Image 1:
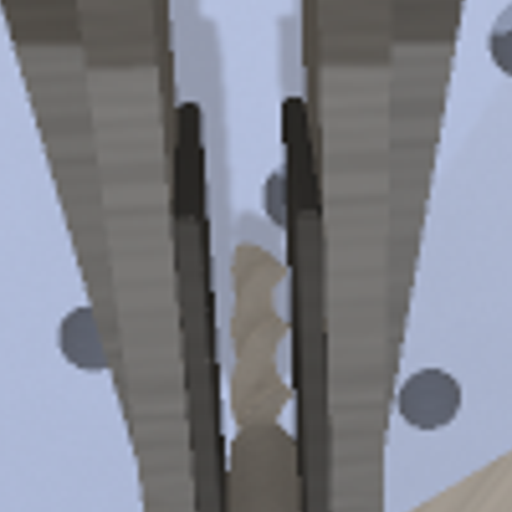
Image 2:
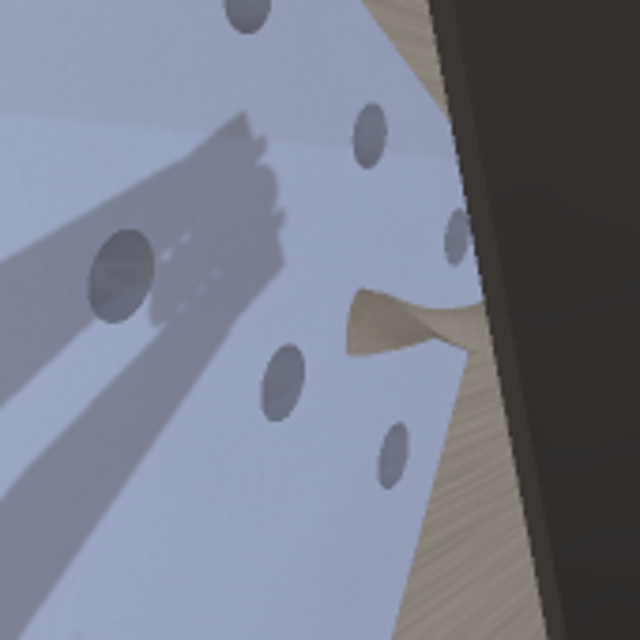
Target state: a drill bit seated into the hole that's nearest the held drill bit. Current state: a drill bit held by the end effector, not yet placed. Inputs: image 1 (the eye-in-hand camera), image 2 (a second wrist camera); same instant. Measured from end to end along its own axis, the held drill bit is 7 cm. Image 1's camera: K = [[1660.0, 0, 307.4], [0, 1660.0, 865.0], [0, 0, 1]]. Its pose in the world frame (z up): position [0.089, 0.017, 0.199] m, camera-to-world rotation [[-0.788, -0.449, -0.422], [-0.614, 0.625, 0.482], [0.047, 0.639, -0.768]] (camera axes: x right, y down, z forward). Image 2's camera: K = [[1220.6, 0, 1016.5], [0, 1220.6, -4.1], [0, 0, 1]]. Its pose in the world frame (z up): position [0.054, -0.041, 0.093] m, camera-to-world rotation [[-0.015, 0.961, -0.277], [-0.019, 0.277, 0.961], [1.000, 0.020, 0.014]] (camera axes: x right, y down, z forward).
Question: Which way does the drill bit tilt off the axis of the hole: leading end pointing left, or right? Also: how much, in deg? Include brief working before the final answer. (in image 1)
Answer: Leading end at (259, 261)
30 mm back along its center line: (262, 401)
If it were straight, that would be at (268, 396)
The difference has a component of 6.9 px left
At about 12.52 px/mm, that's 6.9 / 12.52 = 0.6 mm
Its tail end leans asin(0.6 / 30) = 1° that way, so its leading end points right
Answer: right, 1°
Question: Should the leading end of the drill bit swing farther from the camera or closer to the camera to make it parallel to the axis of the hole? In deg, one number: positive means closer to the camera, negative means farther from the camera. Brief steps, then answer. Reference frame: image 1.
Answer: If it were straight, the drill bit would be seen about 20° from end-on
It's seen about 21° from end-on
Its tail end leans 21 - 20 = 1° farther from the camera, so its leading end points closer to the camera
Answer: -1
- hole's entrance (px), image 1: (297, 196)
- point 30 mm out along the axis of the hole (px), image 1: (312, 309)
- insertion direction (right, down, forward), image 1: [-0.05, -0.64, 0.77]
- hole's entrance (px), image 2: (122, 275)
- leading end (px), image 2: (354, 322)
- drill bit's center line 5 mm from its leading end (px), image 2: (419, 323)
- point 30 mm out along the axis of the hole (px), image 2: (515, 282)
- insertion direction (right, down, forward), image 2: [-1.00, -0.02, -0.01]
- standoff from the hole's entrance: 16.7 mm
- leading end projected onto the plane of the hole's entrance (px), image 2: (140, 318)
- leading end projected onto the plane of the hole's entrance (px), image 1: (255, 201)
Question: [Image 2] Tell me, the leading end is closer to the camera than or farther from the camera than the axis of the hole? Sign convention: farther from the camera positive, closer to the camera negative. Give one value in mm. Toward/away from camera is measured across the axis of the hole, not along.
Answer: 2.9
